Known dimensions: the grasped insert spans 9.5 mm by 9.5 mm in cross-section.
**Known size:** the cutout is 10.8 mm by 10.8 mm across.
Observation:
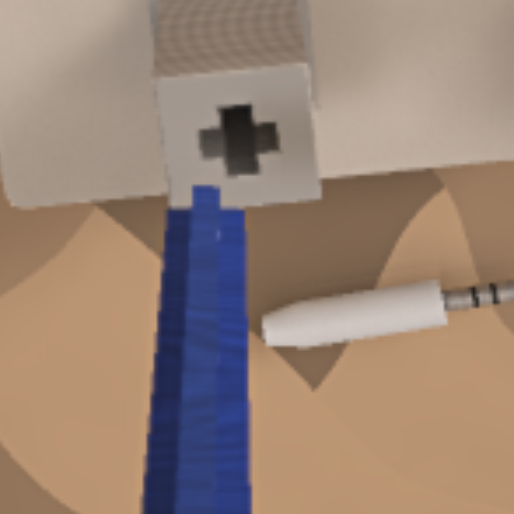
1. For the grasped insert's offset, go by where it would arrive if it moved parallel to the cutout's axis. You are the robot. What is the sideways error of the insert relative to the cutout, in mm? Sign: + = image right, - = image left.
-4.5 mm

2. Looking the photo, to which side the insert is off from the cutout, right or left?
Left

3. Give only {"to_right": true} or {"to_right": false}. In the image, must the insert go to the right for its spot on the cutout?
{"to_right": true}

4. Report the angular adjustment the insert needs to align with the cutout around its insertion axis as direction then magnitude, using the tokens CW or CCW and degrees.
CCW 7
